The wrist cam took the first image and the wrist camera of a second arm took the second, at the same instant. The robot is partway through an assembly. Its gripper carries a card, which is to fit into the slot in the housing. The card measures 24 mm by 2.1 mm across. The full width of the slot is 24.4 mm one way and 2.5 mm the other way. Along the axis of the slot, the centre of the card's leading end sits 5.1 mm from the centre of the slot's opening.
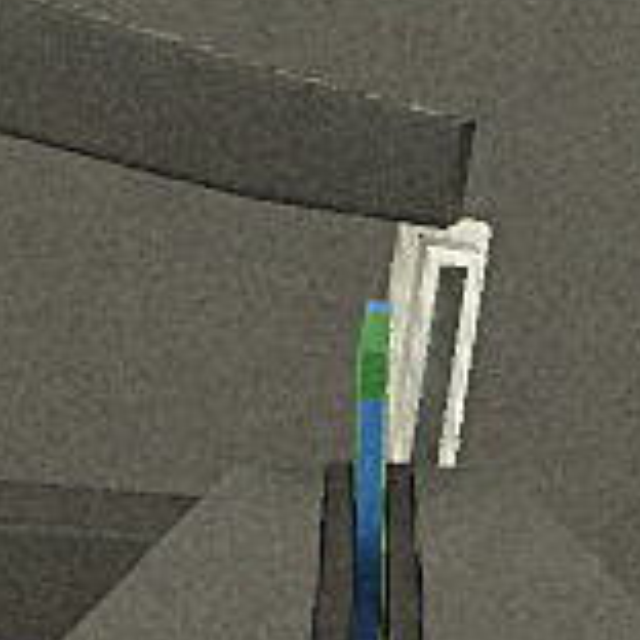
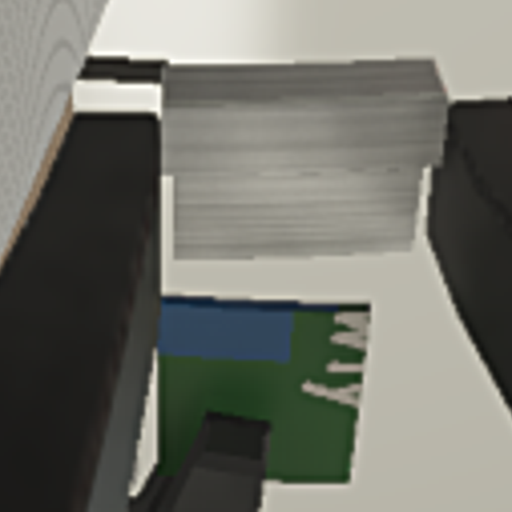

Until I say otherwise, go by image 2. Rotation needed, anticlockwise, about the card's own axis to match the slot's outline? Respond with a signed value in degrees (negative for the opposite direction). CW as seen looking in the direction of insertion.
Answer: -7

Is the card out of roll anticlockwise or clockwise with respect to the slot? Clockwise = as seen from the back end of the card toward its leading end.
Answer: anticlockwise

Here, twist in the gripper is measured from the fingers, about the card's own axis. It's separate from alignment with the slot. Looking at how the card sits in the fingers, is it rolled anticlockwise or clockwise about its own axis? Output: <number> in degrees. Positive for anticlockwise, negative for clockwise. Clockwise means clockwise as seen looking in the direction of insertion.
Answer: -2

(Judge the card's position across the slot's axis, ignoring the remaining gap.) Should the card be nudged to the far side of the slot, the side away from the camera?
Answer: Yes

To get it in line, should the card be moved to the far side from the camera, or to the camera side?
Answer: To the far side from the camera, 5.1 mm.

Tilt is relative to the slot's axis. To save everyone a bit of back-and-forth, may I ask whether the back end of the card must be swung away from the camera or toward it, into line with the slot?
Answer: Away

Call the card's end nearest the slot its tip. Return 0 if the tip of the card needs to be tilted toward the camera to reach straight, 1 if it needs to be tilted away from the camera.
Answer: 0
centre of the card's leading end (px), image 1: (375, 443)
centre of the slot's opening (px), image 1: (432, 404)
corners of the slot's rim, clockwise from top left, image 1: (440, 263), (468, 267), (425, 543), (397, 539)
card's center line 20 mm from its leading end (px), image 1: (371, 488)
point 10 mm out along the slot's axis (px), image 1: (440, 423)
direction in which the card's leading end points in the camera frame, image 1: [0.02, -0.07, 1.00]
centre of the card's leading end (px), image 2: (264, 304)
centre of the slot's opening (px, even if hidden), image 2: (292, 246)
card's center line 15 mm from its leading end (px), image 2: (259, 391)
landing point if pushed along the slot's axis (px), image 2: (266, 273)
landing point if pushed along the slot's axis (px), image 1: (373, 433)

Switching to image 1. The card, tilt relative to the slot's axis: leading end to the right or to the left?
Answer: right

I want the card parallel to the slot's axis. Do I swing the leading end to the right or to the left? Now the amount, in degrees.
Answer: left, 3°

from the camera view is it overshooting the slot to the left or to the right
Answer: to the left

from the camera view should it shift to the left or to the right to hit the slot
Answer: to the right
